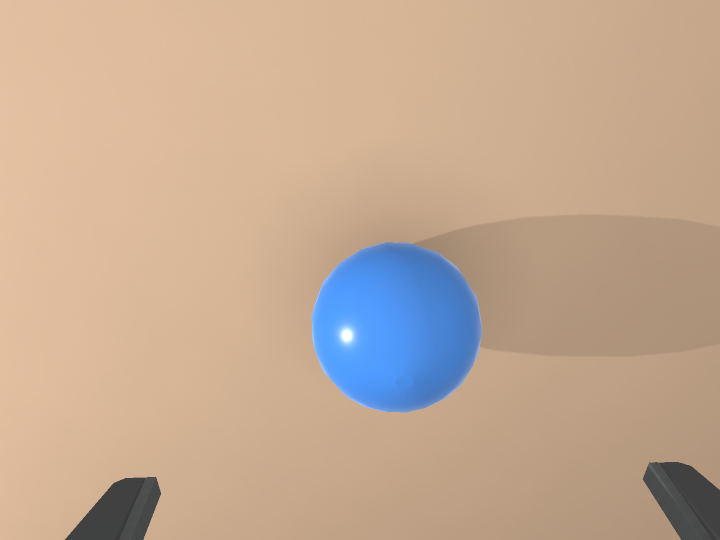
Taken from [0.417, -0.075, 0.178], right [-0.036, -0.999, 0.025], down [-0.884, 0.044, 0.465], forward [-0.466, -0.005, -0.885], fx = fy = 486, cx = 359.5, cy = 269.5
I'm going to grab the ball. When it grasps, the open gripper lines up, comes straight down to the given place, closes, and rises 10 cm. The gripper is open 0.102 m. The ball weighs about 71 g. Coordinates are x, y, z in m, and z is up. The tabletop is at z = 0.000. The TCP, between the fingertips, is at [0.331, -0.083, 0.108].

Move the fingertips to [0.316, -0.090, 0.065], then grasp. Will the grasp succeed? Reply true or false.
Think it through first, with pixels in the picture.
Open fingertips: [244, 392] and [581, 383]
Their height above the table: 0.065 m
Way in: clear.
Between the pads: nothing. They close 0.004 m short of it.
Answer: false

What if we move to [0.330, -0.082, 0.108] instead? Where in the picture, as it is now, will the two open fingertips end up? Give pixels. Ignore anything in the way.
[155, 485] and [639, 470]
